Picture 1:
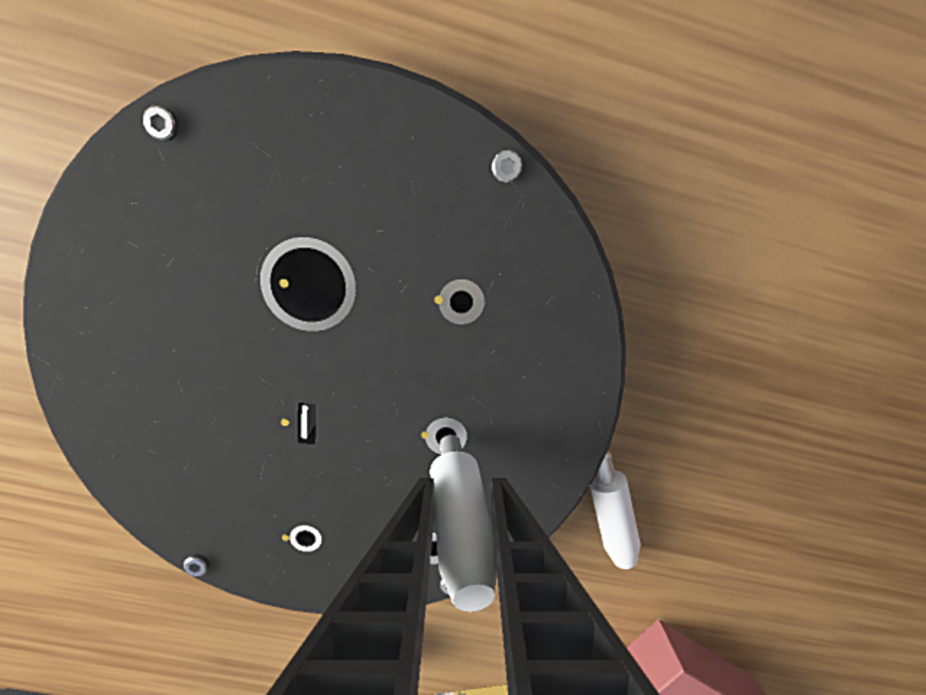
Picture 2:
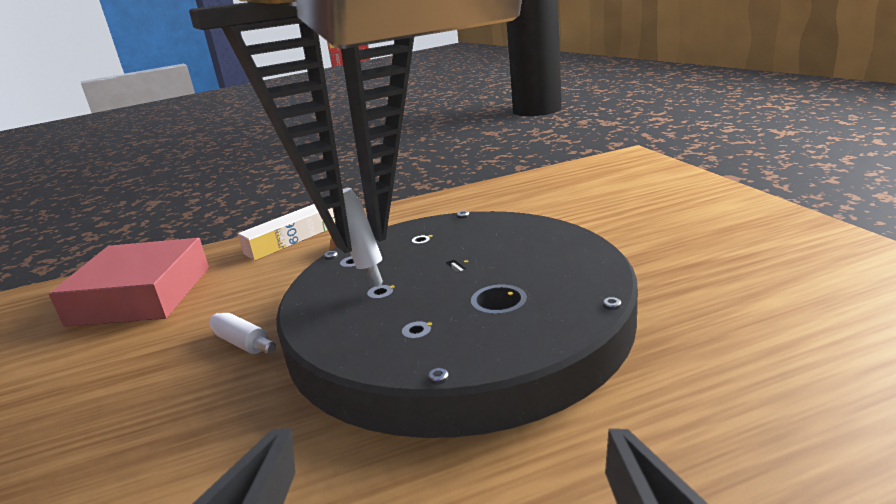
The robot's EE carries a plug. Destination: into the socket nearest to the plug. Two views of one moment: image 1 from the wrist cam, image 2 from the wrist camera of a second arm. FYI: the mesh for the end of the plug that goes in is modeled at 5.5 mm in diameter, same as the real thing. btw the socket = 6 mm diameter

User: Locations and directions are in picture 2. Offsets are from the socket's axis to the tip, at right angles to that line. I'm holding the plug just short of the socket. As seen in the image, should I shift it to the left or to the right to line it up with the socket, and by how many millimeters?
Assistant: To the right, 0.7 mm
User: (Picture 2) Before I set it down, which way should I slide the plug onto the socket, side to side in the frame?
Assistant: Right
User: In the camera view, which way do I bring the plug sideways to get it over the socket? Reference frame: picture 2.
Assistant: To the right
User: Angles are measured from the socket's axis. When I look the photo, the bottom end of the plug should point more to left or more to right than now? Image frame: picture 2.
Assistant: left
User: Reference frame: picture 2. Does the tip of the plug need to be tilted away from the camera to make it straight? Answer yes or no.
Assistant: yes
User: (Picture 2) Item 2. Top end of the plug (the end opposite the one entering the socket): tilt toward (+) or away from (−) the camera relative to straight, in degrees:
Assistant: -7°
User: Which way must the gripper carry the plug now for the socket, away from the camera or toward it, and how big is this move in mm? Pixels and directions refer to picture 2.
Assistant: Away from the camera, 1.3 mm.
